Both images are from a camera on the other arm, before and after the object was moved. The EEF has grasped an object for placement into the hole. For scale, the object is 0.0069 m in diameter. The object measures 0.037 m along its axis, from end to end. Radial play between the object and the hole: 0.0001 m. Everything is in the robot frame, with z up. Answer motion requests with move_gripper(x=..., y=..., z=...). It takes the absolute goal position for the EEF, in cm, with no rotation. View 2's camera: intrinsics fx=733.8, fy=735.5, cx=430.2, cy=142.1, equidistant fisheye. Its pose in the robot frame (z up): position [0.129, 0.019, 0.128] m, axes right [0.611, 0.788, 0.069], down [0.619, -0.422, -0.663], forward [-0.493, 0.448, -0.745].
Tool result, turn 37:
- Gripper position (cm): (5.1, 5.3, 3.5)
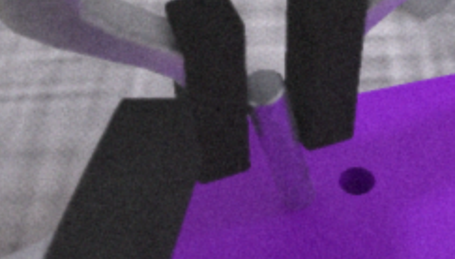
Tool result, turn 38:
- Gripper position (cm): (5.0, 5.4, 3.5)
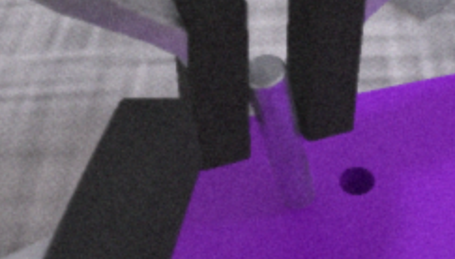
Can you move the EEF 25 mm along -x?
move_gripper(x=2.5, y=5.4, z=3.5)
